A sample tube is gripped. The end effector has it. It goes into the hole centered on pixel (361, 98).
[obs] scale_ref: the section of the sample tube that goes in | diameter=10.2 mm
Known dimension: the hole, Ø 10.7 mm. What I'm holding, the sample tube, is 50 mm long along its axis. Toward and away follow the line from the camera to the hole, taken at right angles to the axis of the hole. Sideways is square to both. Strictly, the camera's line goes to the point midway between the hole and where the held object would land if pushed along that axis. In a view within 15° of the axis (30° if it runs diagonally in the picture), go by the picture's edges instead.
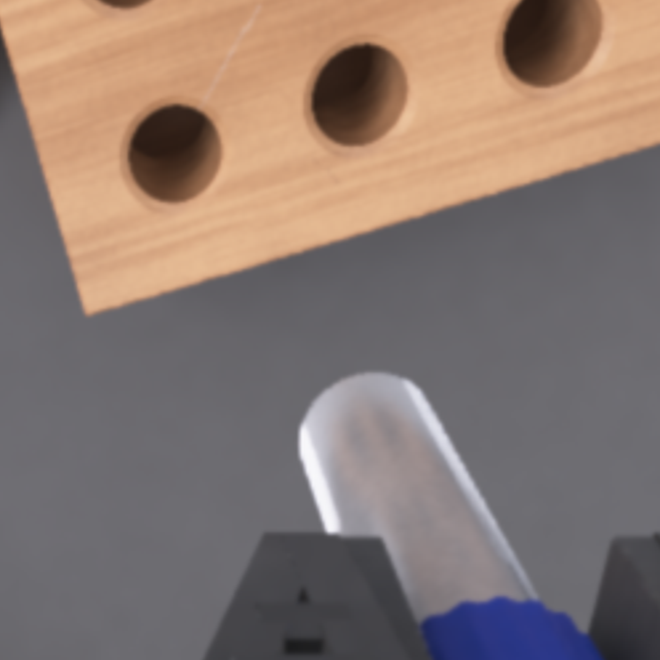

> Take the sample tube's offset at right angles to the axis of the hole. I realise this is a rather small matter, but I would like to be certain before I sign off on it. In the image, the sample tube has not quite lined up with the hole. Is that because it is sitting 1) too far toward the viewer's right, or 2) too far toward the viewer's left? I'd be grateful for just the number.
2

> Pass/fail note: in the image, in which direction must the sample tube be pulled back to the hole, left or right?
Right

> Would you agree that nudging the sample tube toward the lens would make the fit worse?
No

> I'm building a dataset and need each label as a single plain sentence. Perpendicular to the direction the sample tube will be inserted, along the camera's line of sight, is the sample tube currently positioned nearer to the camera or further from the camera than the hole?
It is positioned further from the camera.

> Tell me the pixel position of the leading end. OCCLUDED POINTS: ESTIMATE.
x=364, y=431

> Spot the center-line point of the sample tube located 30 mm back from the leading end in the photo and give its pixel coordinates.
x=452, y=628

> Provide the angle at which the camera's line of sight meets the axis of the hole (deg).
16°

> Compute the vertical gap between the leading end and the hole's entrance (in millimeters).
66 mm

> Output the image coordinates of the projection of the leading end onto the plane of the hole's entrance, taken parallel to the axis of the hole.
x=261, y=201

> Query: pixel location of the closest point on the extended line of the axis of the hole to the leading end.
x=521, y=288
